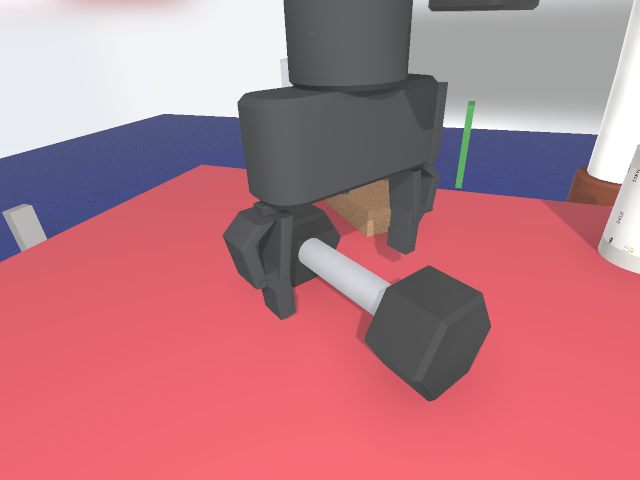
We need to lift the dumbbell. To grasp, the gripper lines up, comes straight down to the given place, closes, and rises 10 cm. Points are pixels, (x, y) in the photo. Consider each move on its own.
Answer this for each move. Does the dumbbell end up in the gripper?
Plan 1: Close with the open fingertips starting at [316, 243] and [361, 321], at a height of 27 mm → No.
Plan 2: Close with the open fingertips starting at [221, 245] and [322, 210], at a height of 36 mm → No.
